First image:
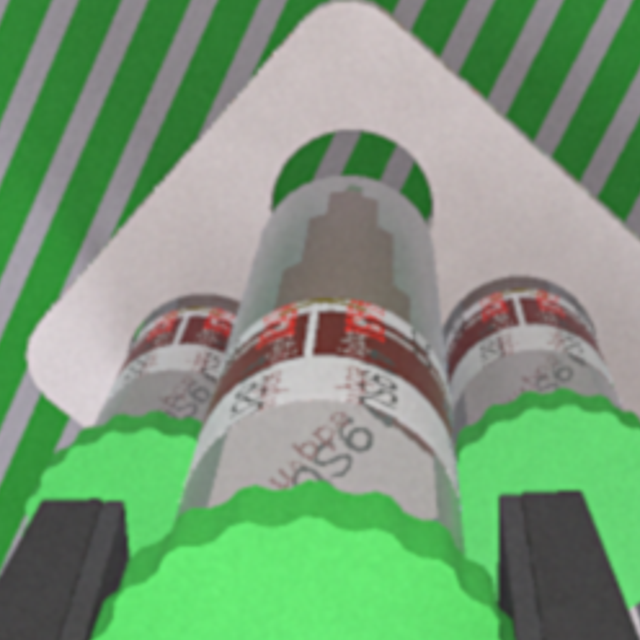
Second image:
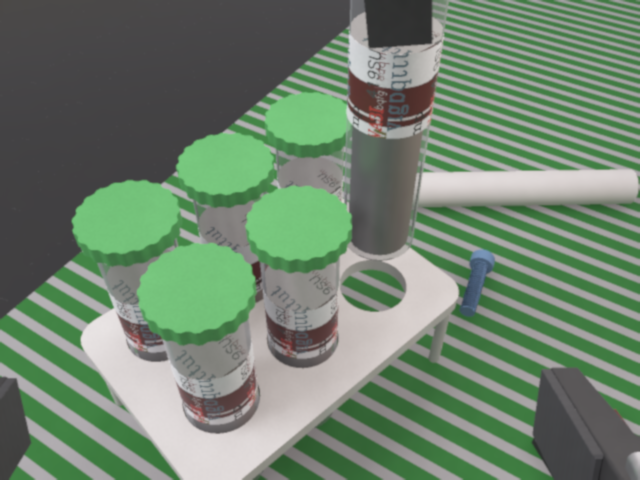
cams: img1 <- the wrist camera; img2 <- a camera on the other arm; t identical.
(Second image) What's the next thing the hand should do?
It's lined up and straight, so slide it straight in.
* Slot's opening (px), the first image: (351, 209)
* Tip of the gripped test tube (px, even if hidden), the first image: (346, 260)
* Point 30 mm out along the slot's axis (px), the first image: (347, 260)
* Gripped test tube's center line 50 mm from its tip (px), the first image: (334, 384)
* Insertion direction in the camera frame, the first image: [-0.01, -0.25, 0.97]
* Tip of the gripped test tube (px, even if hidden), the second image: (377, 236)
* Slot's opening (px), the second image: (373, 284)
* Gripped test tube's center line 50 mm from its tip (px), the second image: (387, 132)
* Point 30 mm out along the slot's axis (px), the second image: (377, 236)
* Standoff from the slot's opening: 29.7 mm
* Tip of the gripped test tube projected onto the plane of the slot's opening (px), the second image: (372, 284)
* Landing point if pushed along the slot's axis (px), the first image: (351, 209)
